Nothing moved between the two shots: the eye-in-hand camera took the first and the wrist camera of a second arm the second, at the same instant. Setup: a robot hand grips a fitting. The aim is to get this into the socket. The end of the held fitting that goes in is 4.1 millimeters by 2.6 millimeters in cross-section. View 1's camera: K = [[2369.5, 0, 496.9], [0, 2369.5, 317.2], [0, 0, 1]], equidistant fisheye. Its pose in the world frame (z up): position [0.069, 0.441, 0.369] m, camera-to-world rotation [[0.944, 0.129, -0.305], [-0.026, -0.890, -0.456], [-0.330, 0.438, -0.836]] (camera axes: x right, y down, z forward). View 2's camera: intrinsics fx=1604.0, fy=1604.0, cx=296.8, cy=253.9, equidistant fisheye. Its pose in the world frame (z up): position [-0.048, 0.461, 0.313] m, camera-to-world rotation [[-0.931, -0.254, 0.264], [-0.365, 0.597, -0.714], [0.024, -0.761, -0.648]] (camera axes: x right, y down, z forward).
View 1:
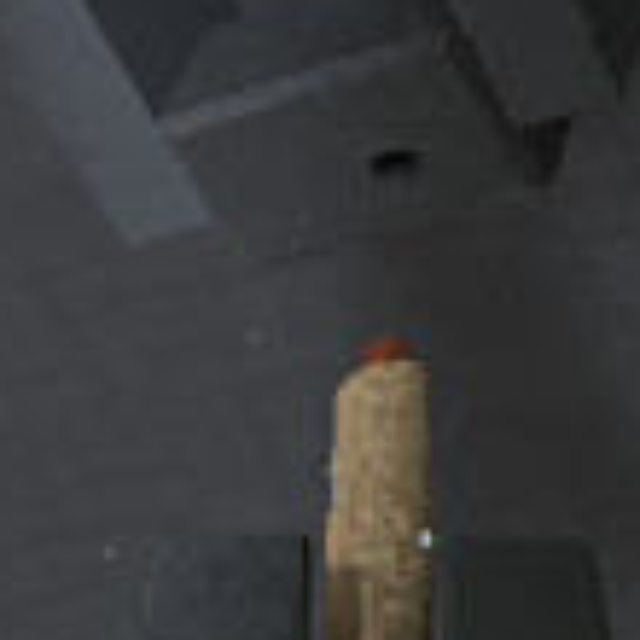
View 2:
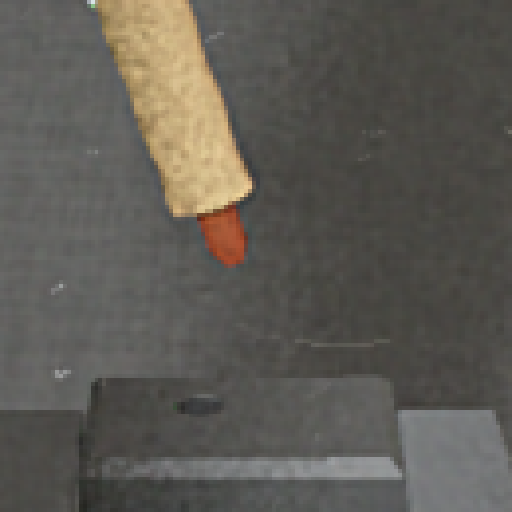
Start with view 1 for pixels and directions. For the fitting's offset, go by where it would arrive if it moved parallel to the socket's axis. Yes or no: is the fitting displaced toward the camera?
No
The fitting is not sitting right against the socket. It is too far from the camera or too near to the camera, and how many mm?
Too far from the camera, by 9.2 mm.
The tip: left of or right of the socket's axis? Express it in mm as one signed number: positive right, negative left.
4.8
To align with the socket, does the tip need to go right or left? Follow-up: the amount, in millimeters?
left, 4.8 mm
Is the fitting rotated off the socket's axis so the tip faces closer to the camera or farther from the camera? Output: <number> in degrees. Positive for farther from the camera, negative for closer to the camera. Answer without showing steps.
14.5
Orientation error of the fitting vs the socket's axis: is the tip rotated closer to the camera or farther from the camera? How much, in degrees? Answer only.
farther, 14.5°
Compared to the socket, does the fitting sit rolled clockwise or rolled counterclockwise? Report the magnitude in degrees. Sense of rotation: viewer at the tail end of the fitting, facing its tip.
Hard to tell from this view: somewhere between 18.0° clockwise and 10.0° counterclockwise. I'd look again from closer, or from another side.
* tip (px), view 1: (384, 345)
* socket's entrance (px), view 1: (395, 168)
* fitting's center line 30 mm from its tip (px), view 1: (378, 558)
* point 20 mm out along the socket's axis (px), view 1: (330, 320)
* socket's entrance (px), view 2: (199, 405)
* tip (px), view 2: (234, 261)
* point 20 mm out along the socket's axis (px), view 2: (195, 219)
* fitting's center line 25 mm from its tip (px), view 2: (153, 38)
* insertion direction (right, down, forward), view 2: [-0.01, 0.90, 0.45]
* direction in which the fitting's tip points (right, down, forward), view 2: [0.28, 0.83, 0.47]
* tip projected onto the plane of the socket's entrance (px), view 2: (235, 355)
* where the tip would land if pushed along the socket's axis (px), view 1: (416, 265)
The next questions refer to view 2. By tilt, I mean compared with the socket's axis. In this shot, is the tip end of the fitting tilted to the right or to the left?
It's tilted to the right.
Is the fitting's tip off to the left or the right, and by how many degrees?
The right, 17.4°
